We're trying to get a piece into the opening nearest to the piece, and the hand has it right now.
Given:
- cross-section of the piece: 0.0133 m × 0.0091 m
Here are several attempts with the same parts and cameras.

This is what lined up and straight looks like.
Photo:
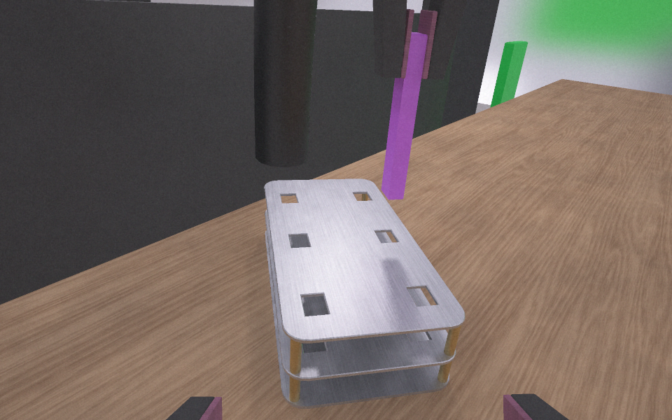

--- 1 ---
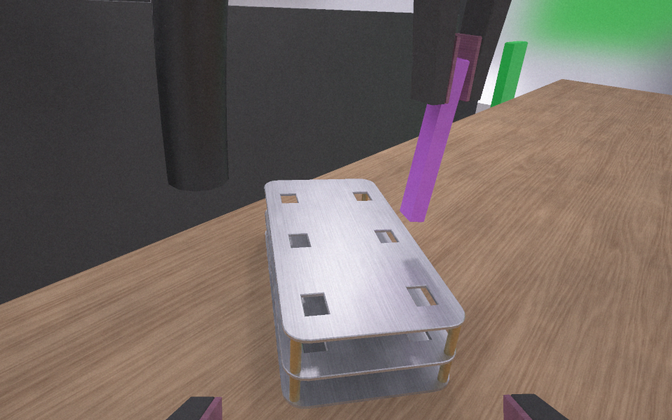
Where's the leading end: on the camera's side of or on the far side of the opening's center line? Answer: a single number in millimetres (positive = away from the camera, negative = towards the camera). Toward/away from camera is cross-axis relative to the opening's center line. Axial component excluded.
-6.9

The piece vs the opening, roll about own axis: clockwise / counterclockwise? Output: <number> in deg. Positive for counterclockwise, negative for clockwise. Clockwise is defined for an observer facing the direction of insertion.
5.3
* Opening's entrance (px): [386, 235]
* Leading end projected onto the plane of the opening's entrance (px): [406, 244]

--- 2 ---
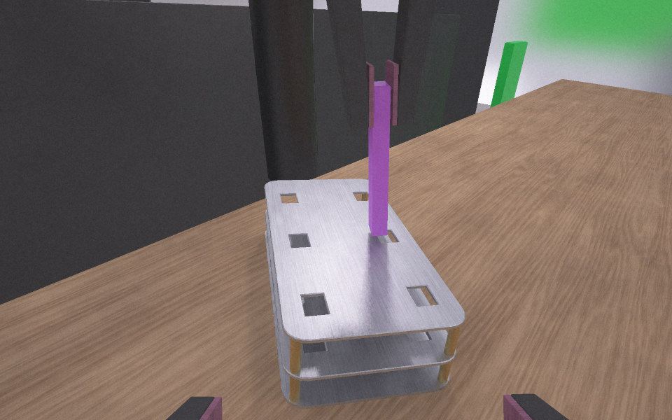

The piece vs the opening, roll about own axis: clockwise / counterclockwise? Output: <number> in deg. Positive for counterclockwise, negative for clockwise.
-6.5
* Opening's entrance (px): [386, 235]
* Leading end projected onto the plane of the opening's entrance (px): [377, 235]

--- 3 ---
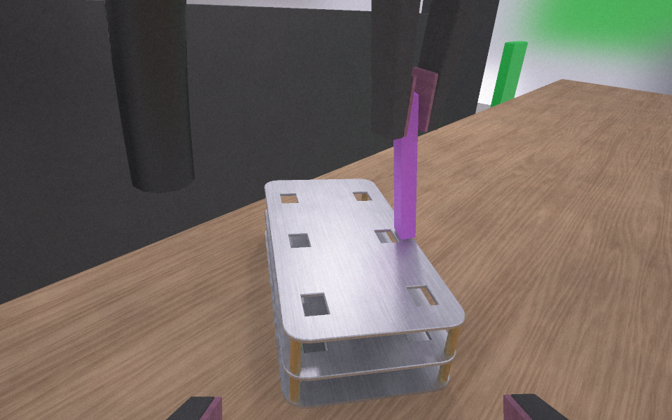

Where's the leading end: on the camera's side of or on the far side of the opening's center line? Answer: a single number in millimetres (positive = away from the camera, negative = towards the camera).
4.9

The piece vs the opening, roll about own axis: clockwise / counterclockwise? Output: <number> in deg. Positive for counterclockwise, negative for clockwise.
-0.5
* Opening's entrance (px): [386, 235]
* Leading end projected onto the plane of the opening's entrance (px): [404, 234]

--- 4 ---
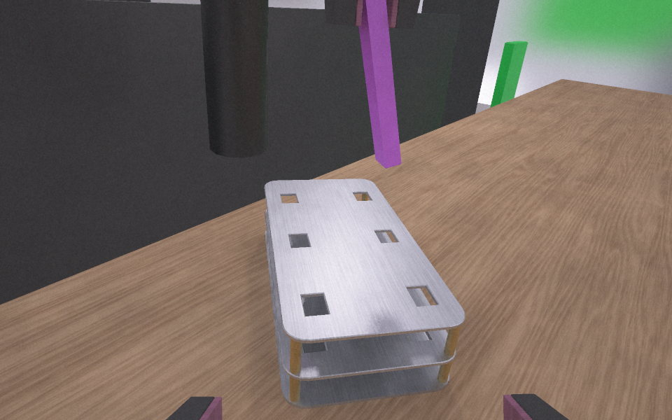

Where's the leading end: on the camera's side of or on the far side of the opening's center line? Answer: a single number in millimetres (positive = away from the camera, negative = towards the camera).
-14.3

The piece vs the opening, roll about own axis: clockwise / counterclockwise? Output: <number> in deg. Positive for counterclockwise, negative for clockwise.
5.1
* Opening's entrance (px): [386, 235]
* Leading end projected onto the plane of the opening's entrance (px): [377, 246]

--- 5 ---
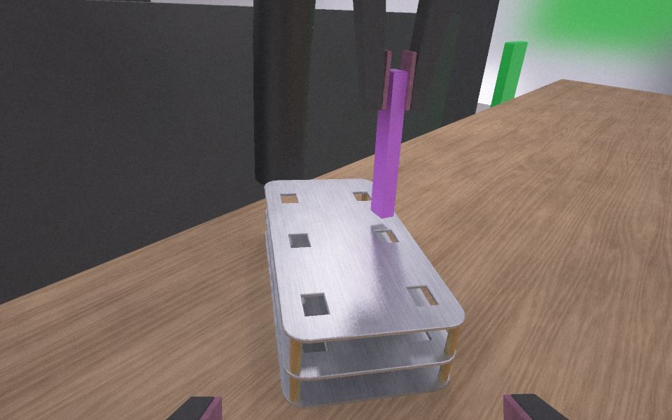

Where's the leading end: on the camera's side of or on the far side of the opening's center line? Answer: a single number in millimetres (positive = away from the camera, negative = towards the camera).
15.0

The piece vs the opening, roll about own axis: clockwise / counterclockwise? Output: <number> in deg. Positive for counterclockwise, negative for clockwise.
13.7
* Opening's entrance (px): [386, 235]
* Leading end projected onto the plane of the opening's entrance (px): [380, 223]

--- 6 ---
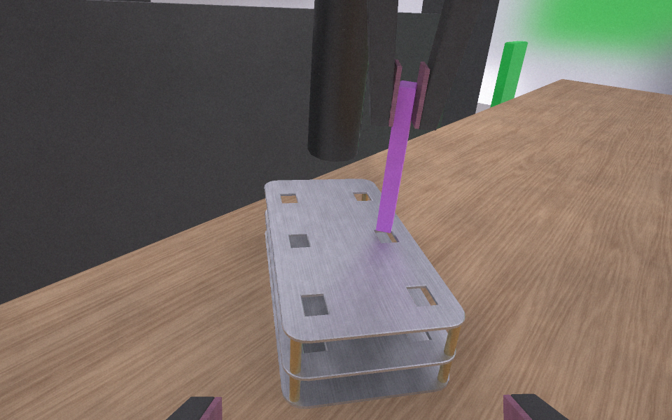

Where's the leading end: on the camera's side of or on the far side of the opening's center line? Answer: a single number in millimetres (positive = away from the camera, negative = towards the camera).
4.6

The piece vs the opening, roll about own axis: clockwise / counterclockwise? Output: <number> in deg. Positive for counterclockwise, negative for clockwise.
-25.2
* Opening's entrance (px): [386, 235]
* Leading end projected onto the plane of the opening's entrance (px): [383, 231]

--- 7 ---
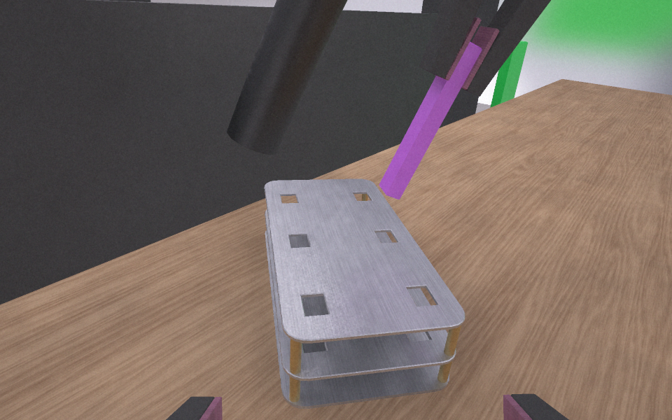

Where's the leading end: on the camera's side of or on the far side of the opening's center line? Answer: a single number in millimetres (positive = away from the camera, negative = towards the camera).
-4.0

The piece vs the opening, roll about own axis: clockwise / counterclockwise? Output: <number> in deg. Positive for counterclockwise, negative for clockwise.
0.4
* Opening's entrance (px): [386, 235]
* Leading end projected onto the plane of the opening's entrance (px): [382, 238]
